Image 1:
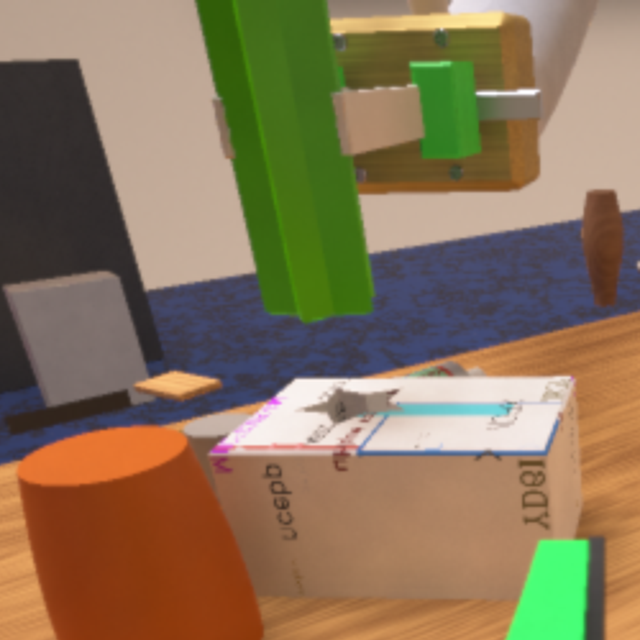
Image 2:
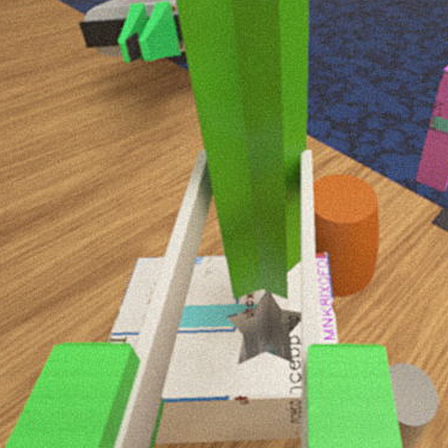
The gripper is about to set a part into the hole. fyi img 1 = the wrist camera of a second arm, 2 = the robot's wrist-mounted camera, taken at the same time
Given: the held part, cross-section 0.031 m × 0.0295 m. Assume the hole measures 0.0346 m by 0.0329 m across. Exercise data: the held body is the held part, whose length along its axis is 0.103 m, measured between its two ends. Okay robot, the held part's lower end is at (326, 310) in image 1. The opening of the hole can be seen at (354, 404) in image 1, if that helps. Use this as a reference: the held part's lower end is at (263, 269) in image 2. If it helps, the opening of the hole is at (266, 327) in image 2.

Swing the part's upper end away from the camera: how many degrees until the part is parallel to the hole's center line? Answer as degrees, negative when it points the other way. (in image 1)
0
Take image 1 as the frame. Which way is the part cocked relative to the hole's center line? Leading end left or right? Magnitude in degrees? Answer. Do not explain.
0°
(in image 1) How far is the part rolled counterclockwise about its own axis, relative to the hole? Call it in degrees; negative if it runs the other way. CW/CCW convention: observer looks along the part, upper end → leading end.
-2
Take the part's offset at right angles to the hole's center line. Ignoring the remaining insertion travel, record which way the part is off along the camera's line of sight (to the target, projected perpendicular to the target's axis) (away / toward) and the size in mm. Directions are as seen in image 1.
Toward, 6.3 mm
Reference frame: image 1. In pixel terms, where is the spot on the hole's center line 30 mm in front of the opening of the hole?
(335, 301)
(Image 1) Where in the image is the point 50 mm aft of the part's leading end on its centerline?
(287, 105)
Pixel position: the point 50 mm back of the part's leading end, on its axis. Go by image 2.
(254, 167)
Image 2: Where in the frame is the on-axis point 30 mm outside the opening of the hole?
(262, 284)
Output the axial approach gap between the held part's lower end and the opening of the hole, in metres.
0.0293 m
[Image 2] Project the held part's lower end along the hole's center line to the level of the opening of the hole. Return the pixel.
(267, 311)
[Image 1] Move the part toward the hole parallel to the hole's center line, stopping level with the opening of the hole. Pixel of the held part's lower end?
(346, 411)
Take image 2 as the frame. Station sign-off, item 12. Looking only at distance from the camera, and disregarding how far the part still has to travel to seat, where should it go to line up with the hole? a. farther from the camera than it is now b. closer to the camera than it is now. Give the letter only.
b
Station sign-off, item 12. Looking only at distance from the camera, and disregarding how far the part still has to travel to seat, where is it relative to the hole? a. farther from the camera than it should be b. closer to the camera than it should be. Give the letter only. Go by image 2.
a
